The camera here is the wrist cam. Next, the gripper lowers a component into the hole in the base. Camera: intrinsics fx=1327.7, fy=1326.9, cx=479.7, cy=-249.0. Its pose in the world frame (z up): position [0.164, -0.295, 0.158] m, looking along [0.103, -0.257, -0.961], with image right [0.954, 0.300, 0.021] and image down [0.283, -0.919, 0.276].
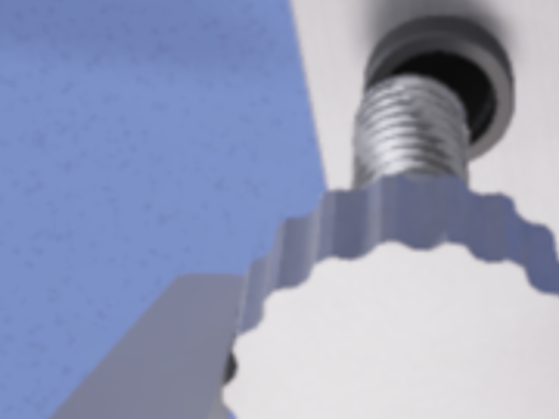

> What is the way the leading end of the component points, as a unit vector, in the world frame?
[-0.04, 0.02, -1.00]

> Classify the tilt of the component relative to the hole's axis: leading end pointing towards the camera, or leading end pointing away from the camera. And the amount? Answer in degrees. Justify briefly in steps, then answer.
If it were straight, the component would be seen about 32° from end-on
It's seen about 34° from end-on
Its tail end leans 34 - 32 = 2° away from the camera, so its leading end points towards the camera
Answer: Towards, 2°

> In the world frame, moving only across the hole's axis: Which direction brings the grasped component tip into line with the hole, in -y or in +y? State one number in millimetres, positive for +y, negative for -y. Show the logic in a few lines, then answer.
Move right ≈ 3.1 mm, along [0.97, 0.26, 0.00]
Move away from the camera ≈ -1.0 mm, along [0.26, -0.97, 0.00]
y: 3.1 × 0.26 + -1.0 × -0.97 = 1.8 mm
Answer: +1.8

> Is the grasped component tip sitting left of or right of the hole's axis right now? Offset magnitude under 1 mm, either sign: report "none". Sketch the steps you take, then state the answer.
Leading end at (408, 122), hole at (438, 103)
Gap along the axis ≈ 2.3 mm
Pushed straight in, it lands at (409, 110)
Its miss has a component of 28.9 px left
Scale that way ≈ 9.46 px/mm
Offset = 28.9 / 9.46 = 3.1 mm
Answer: Left

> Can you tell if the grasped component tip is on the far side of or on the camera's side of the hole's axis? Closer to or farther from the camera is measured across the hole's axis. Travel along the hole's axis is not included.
Far side

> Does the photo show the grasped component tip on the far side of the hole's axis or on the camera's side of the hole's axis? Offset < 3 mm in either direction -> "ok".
ok

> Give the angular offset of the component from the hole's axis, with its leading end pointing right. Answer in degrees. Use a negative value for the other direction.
-2

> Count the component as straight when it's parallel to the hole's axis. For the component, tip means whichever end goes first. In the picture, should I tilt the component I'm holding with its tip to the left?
No

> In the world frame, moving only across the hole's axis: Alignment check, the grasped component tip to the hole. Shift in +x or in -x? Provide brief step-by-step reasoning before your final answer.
Move right ≈ 3.1 mm, along [0.97, 0.26, 0.00]
Move away from the camera ≈ -1.0 mm, along [0.26, -0.97, 0.00]
x: 3.1 × 0.97 + -1.0 × 0.26 = 2.7 mm
Answer: +x

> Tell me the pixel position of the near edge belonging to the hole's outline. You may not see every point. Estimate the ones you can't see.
(440, 50)

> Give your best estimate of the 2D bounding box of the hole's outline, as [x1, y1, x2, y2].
[379, 50, 497, 155]

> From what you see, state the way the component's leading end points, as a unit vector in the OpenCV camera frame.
[-0.06, -0.31, 0.95]
